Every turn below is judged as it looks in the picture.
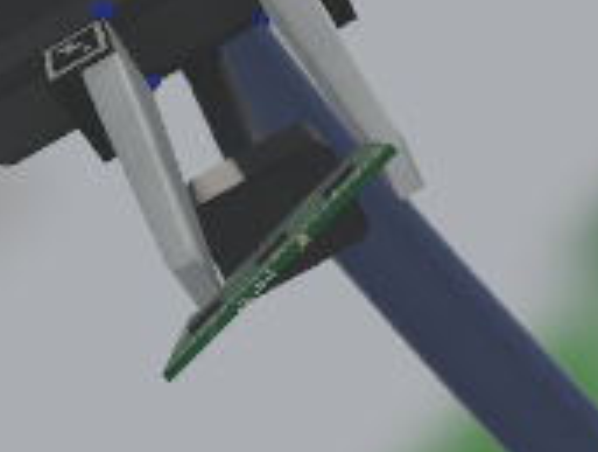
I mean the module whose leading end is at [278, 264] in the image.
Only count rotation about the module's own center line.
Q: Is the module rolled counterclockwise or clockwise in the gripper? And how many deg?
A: Counterclockwise, 16°
